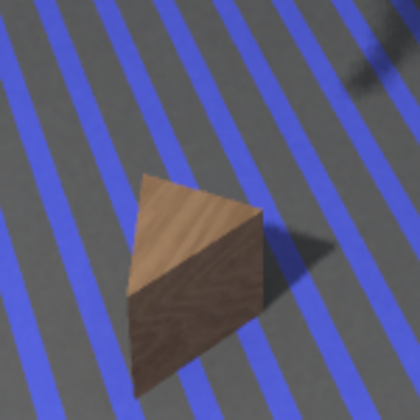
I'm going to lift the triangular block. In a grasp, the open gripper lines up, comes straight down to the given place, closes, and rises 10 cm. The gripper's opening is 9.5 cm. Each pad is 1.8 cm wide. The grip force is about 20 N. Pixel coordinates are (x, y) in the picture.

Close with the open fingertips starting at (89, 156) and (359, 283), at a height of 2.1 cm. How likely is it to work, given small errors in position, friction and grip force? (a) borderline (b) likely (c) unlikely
a
